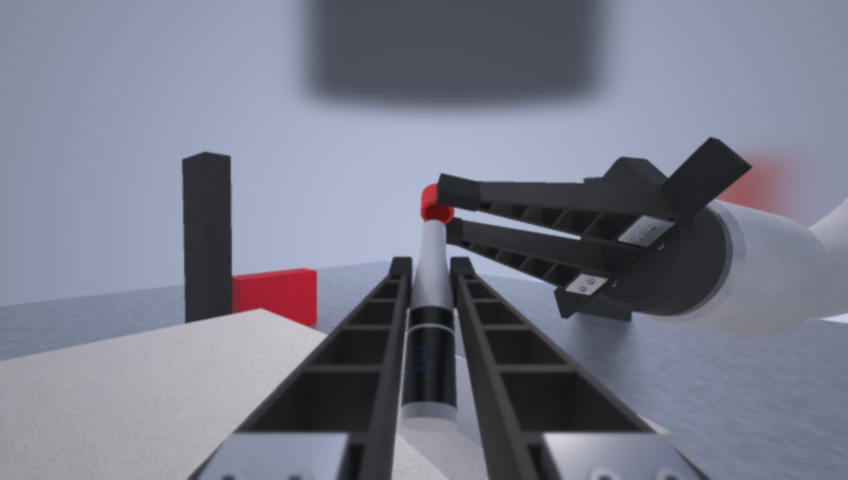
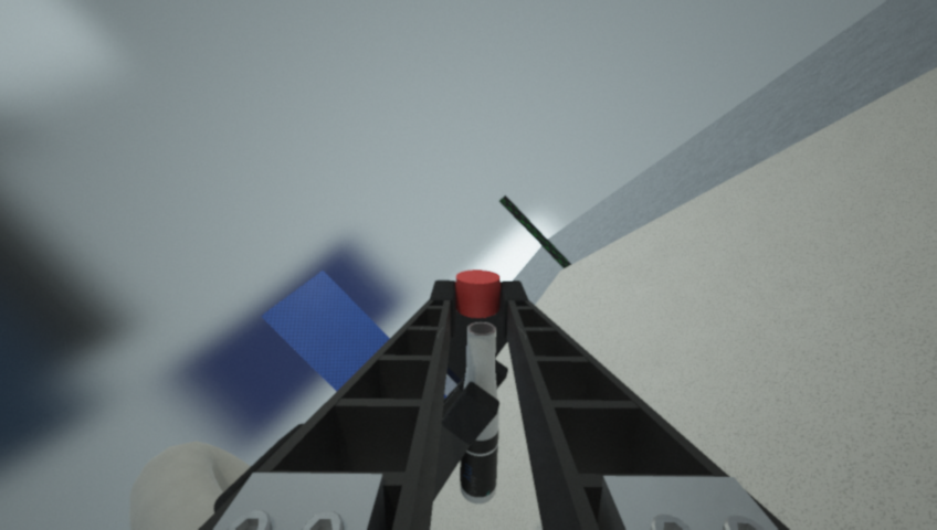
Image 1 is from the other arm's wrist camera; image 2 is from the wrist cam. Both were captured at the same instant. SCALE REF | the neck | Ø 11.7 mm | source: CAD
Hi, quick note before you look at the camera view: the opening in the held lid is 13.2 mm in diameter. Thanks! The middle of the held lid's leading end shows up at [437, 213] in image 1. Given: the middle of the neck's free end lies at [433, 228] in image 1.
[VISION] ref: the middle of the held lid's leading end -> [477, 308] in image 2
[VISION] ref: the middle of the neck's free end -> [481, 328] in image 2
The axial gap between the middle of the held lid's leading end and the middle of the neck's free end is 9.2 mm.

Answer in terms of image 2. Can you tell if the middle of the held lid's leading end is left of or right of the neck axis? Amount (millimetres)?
1.7 mm left
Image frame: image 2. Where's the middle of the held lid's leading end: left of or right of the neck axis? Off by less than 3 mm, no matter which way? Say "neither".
neither
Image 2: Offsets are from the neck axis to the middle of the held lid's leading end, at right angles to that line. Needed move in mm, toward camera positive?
-1.3 mm
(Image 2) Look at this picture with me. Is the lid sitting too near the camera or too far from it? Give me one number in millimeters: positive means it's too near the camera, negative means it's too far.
+1.3 mm
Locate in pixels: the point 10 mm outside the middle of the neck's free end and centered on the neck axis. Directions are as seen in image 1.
[434, 214]
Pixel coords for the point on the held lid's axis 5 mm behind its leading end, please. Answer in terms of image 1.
[437, 207]
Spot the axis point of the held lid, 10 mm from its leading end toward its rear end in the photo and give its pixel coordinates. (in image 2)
[478, 284]
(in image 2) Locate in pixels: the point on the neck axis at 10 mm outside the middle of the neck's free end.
[482, 305]
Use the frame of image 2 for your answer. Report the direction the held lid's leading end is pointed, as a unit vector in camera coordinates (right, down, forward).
[0.00, 0.96, 0.28]
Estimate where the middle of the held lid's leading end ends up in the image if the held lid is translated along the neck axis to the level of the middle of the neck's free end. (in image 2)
[477, 329]
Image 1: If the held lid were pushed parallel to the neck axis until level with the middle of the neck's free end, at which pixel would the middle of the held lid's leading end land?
[437, 226]
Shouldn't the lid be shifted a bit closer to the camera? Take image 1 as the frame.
No
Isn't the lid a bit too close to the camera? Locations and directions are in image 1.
Yes
